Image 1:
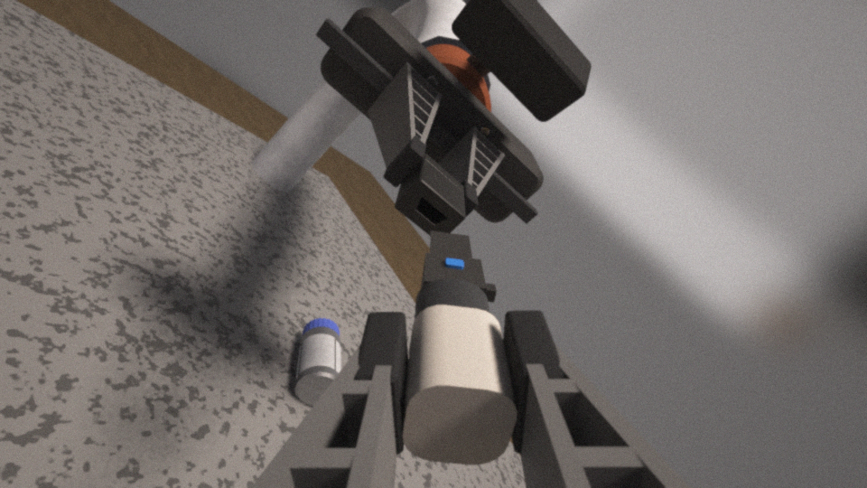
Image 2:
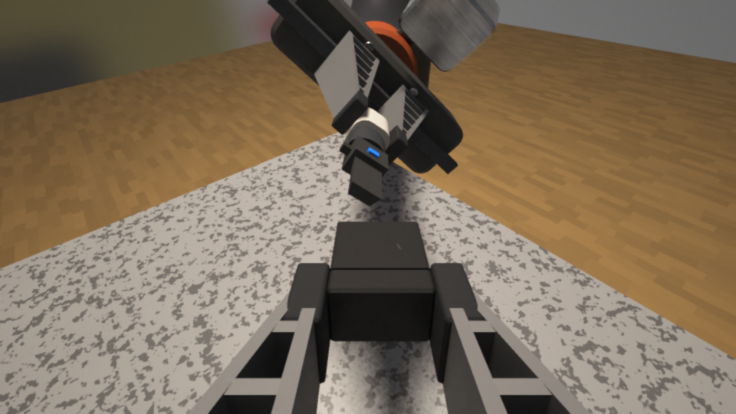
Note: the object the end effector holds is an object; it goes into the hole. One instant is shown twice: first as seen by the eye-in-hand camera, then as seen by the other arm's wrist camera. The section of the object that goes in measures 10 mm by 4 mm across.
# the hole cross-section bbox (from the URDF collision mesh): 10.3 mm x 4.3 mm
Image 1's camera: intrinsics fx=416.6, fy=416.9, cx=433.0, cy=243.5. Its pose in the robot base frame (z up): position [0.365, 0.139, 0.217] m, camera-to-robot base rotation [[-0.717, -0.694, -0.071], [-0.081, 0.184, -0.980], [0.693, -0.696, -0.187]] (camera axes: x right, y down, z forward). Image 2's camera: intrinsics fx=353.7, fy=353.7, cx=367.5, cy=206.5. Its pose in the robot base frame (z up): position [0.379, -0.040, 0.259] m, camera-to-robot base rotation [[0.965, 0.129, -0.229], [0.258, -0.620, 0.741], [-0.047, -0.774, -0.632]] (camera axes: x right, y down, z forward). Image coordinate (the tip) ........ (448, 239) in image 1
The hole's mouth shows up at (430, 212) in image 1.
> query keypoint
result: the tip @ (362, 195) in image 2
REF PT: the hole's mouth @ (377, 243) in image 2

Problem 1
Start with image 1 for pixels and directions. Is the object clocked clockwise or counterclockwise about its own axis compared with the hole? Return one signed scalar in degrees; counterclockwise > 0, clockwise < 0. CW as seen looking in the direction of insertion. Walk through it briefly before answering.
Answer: Across its tip, its midline runs from (430, 237) to (466, 242)
Matched to the hole, that would run from (435, 228) to (461, 250)
So it's rolled about 34° counterclockwise
Answer: 34

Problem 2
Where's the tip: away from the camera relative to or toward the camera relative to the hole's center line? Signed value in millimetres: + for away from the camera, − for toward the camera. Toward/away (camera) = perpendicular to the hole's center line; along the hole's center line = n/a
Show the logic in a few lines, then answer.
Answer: Image 1: tip at (448, 239), hole at (430, 212)
Image 2: tip at (362, 195), hole at (377, 243)
Let g be the gap along the axis, d the offset away from image 1's camera, and s the offset to the right in image 1
s ≈ 5.6 mm
In image 1 it looks 6.5 mm out along the axis: 0.44 g + 0.9 d - 0.05 s = 6.5
In image 2 it looks 13.3 mm out along the axis: 0.54 g - 0.63 d + 0.56 s = 13.3
Solving: g = 17.6 mm, d = -1.1 mm
Answer: -1.1

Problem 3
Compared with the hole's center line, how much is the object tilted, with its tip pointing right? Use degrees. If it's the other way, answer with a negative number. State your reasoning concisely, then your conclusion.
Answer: Tip at (448, 239)
50 mm back along its center line: (456, 382)
If it were straight, that would be at (446, 399)
The difference has a component of 8.7 px right
At about 6.48 px/mm, that's 8.7 / 6.48 = 1.3 mm
Its tail end leans asin(1.3 / 50) = 1° that way, so its tip points left
Answer: -1

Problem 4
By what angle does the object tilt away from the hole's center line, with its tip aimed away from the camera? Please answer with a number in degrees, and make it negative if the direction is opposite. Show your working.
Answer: If it were straight, the object would be seen about 30° from end-on
It's seen about 26° from end-on
Its tail end leans 30 - 26 = 4° toward the camera, so its tip points away from the camera
Answer: 4
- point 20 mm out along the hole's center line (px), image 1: (426, 247)
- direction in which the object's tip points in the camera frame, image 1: [0.01, -0.44, 0.90]
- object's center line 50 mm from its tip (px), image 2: (367, 134)
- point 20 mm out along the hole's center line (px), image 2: (375, 205)
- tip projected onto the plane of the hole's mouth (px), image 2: (361, 227)
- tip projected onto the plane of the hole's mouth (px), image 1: (449, 210)

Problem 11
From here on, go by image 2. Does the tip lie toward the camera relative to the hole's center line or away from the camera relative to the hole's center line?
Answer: toward

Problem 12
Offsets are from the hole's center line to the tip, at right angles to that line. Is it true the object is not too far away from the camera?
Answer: Yes
